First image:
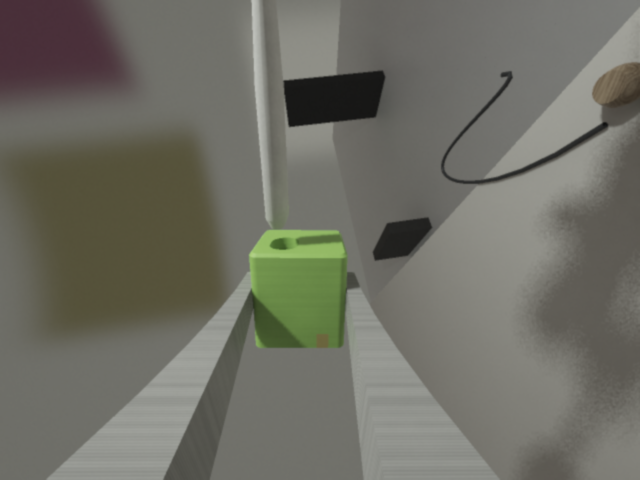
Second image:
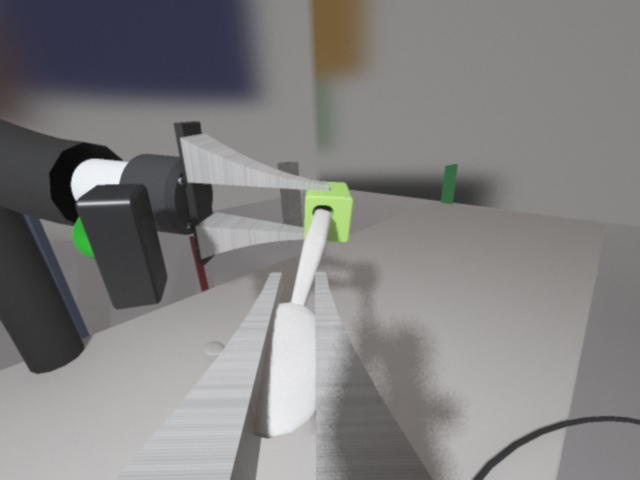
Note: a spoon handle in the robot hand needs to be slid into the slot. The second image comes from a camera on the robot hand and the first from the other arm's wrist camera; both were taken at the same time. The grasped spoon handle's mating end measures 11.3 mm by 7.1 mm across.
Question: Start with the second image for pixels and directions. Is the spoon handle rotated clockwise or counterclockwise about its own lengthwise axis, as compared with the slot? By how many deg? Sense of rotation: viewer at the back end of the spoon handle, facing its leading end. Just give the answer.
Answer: Clockwise, 10°
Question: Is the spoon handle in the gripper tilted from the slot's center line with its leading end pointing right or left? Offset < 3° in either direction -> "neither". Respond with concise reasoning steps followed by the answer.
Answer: Leading end at [323, 213]
50 mm back along its center line: [313, 250]
If it were straight, that would be at [327, 251]
The difference has a component of 14.0 px left
At about 2.07 px/mm, that's 14.0 / 2.07 = 6.8 mm
Its back end leans asin(6.8 / 50) = 8° that way, so its leading end points right
=> Right
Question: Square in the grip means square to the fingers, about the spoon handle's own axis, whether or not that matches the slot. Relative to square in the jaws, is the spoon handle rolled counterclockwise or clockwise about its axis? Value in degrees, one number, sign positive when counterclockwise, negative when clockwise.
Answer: -12
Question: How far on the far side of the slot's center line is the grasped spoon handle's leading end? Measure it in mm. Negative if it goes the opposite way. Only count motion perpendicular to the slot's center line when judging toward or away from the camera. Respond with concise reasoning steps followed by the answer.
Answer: The second image: leading end at [323, 213], slot at [323, 212]
The first image: leading end at [278, 225], slot at [284, 243]
Let g be the gap along the axis, d the offset away from the second image's camera, and s the offset to the right in the second image
s ≈ 0.5 mm
In the second image it looks 0.5 mm out along the axis: 0.37 g + 0.93 d = 0.5
In the first image it looks 6.5 mm out along the axis: 0.95 g + 0.01 d + 0.31 s = 6.5
Solving: g = 6.7 mm, d = -2.1 mm
=> -2.1
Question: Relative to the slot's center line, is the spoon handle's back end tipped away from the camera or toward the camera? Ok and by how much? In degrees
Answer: Toward, 1°
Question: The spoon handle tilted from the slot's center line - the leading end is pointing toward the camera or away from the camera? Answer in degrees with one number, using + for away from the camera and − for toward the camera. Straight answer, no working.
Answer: 1
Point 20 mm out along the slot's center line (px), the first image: [282, 189]
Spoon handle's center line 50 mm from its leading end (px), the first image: [268, 66]
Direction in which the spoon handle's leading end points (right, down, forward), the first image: [-0.01, 0.90, 0.43]
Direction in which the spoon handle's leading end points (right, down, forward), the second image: [0.11, -0.45, 0.88]
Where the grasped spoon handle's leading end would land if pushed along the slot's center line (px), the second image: [323, 209]
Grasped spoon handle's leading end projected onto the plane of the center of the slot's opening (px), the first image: [279, 243]
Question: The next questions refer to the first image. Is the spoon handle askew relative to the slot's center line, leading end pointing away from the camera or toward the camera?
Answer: Away
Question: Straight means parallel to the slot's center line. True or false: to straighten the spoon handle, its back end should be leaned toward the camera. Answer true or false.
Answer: false
